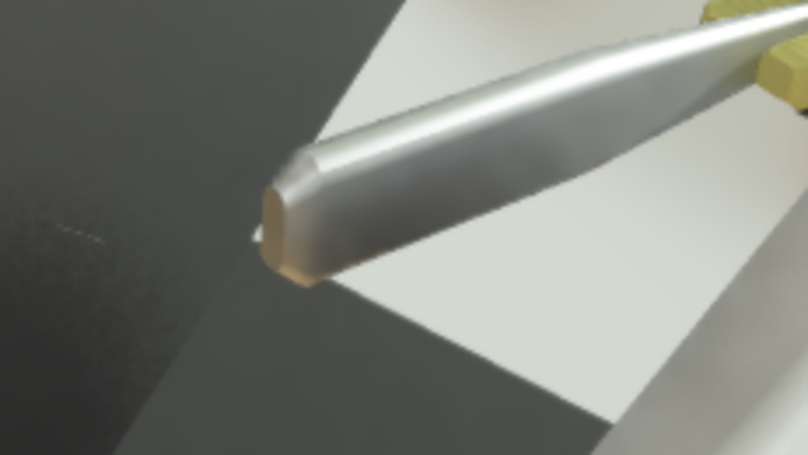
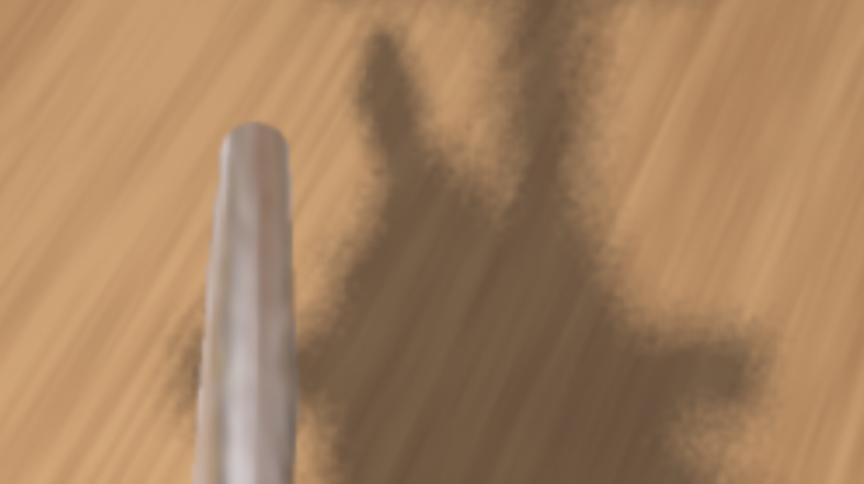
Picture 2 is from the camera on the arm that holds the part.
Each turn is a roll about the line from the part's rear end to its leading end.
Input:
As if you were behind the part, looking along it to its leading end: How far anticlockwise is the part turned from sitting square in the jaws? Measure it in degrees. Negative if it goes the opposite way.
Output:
-7
